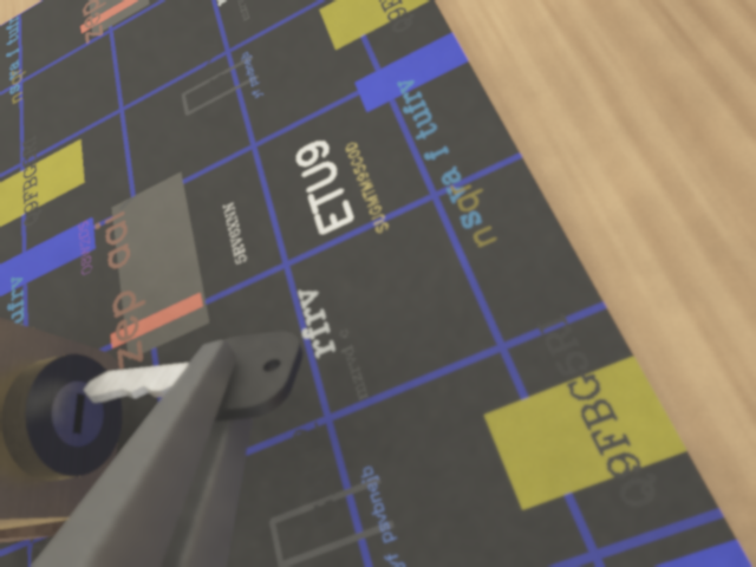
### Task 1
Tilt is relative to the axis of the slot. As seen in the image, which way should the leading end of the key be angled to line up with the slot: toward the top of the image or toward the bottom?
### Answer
bottom

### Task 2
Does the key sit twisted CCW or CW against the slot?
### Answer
It sits twisted 35° CW.

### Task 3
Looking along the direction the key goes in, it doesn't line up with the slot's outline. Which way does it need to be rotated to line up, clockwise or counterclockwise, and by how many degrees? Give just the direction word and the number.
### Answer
counterclockwise 35

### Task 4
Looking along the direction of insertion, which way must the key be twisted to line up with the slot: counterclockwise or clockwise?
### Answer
counterclockwise

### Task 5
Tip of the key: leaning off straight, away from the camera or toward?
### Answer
Toward

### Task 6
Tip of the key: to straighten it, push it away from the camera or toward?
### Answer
Away

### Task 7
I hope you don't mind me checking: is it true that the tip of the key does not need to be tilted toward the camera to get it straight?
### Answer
Yes

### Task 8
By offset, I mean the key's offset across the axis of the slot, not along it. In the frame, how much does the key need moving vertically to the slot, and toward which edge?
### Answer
5.0 mm, toward the bottom edge
